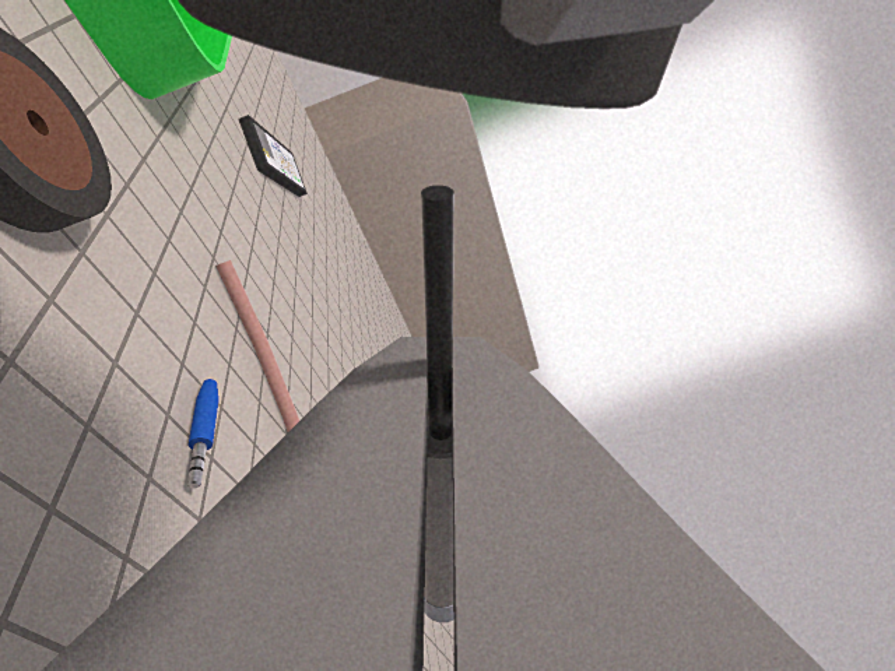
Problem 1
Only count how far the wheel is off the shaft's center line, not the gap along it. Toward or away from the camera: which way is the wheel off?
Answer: Toward the camera
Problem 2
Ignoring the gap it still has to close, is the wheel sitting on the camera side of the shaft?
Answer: Yes
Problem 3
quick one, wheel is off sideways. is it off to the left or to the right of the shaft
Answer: to the left
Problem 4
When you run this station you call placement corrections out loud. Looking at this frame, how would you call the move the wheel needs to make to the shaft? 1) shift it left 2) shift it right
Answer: 2
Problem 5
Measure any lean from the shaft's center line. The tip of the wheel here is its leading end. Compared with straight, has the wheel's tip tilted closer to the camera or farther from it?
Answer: Closer to the camera.
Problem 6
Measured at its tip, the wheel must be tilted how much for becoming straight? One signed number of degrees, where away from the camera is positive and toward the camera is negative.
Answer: +8°
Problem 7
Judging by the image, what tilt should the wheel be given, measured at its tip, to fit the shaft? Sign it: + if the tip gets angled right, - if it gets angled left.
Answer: 11°
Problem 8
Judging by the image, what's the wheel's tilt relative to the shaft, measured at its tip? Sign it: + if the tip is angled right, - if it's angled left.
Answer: -11°
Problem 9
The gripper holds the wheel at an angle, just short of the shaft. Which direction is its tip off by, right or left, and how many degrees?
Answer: Left, 11 degrees
